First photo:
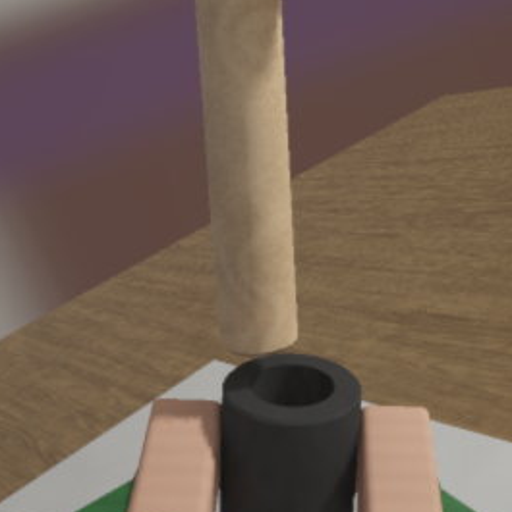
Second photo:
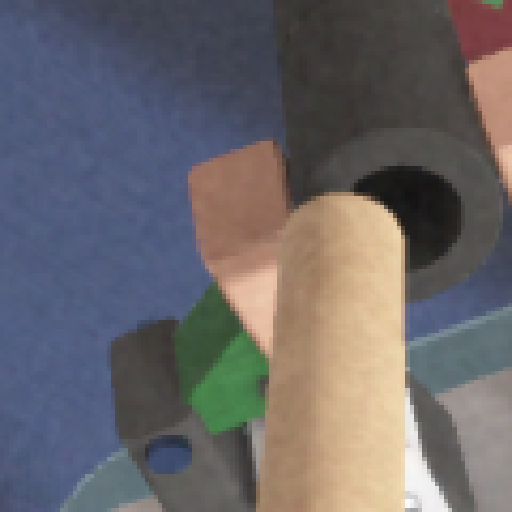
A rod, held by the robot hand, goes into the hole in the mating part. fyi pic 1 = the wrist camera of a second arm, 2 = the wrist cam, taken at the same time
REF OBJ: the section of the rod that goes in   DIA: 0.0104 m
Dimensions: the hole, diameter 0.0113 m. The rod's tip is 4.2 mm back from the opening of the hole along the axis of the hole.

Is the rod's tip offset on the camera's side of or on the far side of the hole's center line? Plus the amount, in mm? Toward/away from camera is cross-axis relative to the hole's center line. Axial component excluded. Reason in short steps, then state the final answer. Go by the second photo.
The second photo: leading end at (341, 238), hole at (400, 220)
The first photo: leading end at (259, 344), hole at (292, 384)
Let g be the gap along the axis, d the offset away from the second photo's camera, and s the offset to the right in the second photo
s ≈ -5.2 mm
In the second photo it looks 0.7 mm out along the axis: 0.55 g + 0.83 d + 0.02 s = 0.7
In the first photo it looks 5.1 mm out along the axis: 0.87 g - 0.47 d - 0.11 s = 5.1
Solving: g = 4.2 mm, d = -1.8 mm
=> 1.8 mm to the camera's side

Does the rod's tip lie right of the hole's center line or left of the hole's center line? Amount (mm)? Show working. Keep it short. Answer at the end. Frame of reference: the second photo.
Leading end at (341, 238), hole at (400, 220)
Gap along the axis ≈ 4.2 mm
Pushed straight in, it lands at (338, 212)
Its miss has a component of 59.7 px left
Scale that way ≈ 11.44 px/mm
Offset = 59.7 / 11.44 = 5.2 mm
=> 5.2 mm left

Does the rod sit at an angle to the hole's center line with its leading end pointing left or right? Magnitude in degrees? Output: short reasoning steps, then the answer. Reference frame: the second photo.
Leading end at (341, 238)
30 mm back along its center line: (333, 470)
If it were straight, that would be at (373, 470)
The difference has a component of 40.2 px left
At about 13.97 px/mm, that's 40.2 / 13.97 = 2.9 mm
Its back end leans asin(2.9 / 30) = 6° that way, so its leading end points right
=> 6° right

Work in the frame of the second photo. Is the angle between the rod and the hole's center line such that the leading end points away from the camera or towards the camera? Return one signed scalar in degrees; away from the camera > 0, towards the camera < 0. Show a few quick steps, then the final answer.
If it were straight, the rod would be seen about 34° from end-on
It's seen about 33° from end-on
Its back end leans 34 - 33 = 1° towards the camera, so its leading end points away from the camera
=> 1
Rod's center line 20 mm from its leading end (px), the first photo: (250, 200)
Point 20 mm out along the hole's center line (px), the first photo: (298, 241)
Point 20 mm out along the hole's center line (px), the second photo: (426, 358)
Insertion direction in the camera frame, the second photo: [-0.10, -0.48, 0.87]
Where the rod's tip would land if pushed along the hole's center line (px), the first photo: (258, 372)

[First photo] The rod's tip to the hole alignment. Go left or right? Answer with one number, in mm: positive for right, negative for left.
4.6

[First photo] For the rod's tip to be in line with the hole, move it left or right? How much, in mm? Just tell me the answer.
4.6 mm right
